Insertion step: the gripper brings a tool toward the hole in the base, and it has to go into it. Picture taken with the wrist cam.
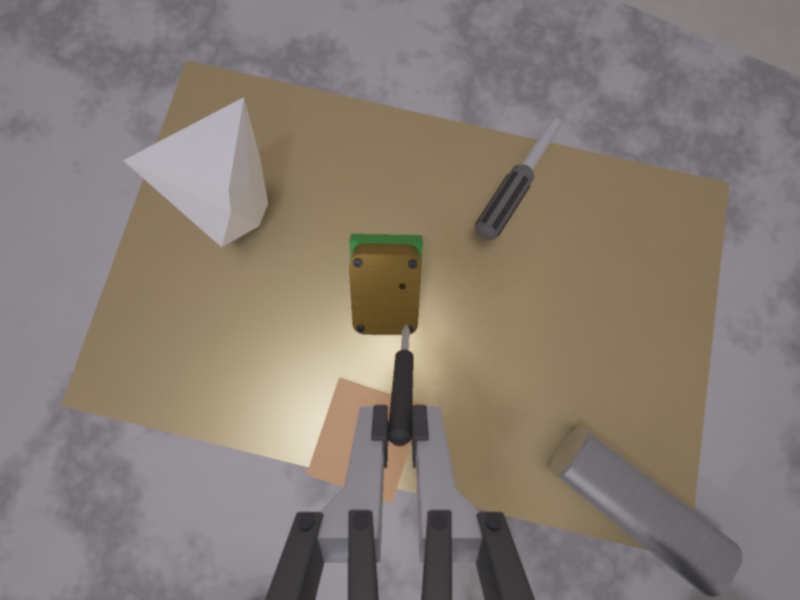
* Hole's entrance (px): [402, 286]
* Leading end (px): [406, 324]

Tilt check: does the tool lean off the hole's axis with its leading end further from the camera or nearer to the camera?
Nearer
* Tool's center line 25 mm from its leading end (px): [404, 358]
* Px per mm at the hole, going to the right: 1.6

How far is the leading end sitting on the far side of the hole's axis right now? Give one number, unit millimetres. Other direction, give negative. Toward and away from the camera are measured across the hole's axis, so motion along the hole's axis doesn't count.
0.4
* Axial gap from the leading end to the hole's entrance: 39.6 mm
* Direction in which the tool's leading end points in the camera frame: [0.05, -0.56, 0.82]

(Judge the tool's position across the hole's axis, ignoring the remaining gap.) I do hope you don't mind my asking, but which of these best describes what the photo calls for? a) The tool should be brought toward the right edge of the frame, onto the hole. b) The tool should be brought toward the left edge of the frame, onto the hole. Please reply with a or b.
b

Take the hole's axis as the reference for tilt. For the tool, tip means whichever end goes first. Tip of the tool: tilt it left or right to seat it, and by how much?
Left by 3°

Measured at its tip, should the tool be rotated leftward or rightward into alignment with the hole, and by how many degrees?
Leftward, 3°
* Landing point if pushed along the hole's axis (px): [405, 287]
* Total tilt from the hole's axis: 4°
